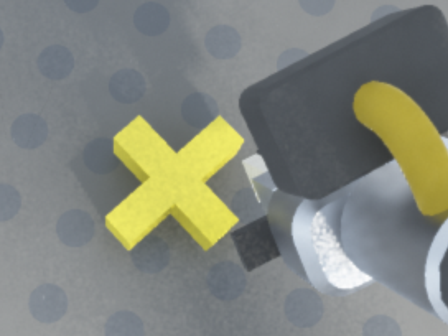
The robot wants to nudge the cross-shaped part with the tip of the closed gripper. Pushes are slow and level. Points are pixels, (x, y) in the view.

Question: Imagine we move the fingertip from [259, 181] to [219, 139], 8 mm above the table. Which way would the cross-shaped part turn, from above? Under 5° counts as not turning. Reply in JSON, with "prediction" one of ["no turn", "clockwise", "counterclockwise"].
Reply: {"prediction": "counterclockwise"}
